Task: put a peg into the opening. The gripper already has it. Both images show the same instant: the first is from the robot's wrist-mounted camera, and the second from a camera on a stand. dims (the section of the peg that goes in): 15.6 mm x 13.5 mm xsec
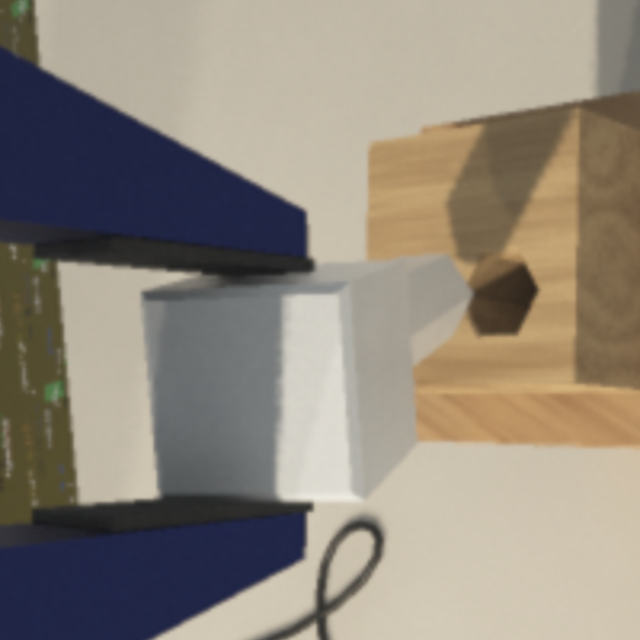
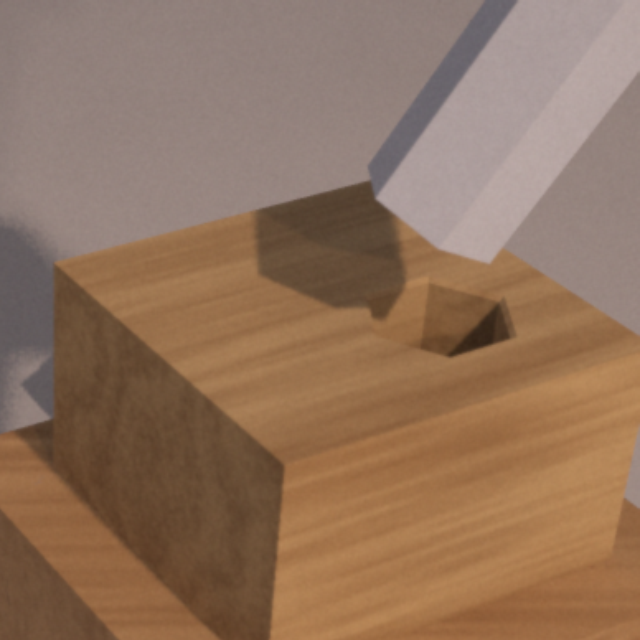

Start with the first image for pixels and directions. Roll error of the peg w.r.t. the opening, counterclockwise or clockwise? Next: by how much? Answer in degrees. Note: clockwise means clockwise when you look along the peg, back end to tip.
Clockwise, 1°

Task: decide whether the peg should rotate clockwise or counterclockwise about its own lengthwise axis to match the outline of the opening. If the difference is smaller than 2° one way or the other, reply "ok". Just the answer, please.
ok

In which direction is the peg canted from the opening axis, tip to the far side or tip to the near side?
Far side

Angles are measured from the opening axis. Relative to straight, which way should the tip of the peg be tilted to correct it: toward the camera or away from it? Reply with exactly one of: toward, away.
toward

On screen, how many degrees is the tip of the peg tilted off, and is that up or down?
8°, up

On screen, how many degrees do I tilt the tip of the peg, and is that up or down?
8°, down

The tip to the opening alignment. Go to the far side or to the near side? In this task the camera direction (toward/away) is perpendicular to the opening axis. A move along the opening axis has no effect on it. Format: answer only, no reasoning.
Near side
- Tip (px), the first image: (427, 296)
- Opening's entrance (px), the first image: (497, 292)
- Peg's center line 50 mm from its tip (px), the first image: (354, 337)
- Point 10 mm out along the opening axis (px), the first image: (462, 286)
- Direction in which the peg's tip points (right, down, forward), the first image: [0.24, -0.16, 0.96]
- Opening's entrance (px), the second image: (439, 315)
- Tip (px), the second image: (427, 214)
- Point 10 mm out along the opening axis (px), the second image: (450, 228)
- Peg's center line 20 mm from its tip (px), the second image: (555, 42)
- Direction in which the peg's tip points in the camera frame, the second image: [-0.49, 0.70, 0.52]
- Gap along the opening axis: 13.4 mm
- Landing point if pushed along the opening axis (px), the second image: (412, 333)
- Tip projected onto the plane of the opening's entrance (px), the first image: (475, 304)
